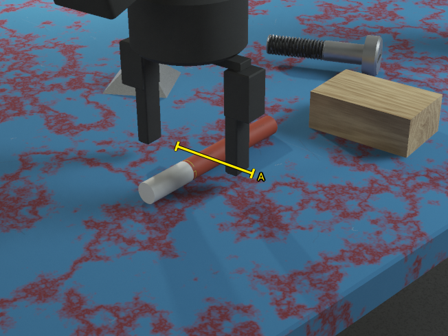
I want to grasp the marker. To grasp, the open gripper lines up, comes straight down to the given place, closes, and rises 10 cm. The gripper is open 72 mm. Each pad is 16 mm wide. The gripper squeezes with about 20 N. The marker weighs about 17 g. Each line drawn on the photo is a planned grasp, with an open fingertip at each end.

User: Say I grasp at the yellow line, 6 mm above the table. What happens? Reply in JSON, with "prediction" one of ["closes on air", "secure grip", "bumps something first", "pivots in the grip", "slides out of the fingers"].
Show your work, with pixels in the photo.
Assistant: Open fingertips: [177, 146] and [252, 173]
Way in: clear.
The fingers overlap it by 10 mm from their tips.
Width at the pads: 16 mm
Once gripped, the pads press on it head-on.
Weight: about 17 g
Center of mass: [212, 156], 1 mm horizontally from the middle of where it's gripped
The pads can hold that.
Answer: {"prediction": "secure grip"}
